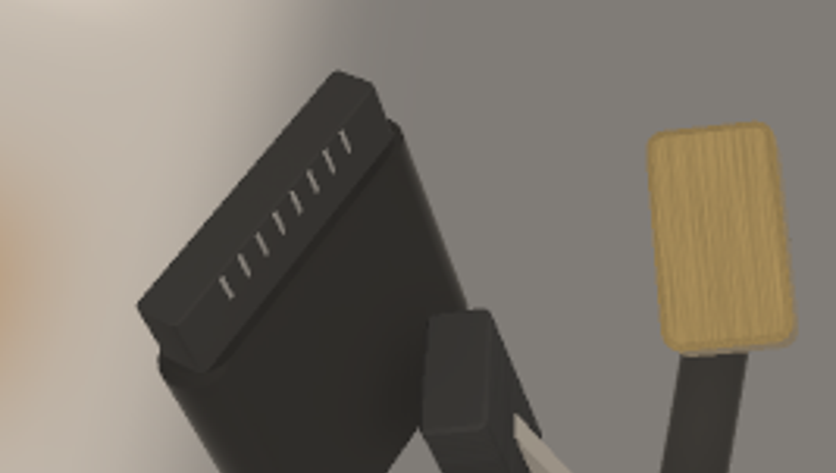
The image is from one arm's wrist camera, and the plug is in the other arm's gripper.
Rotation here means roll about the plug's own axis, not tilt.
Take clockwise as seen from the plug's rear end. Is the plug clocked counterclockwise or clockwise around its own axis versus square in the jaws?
counterclockwise
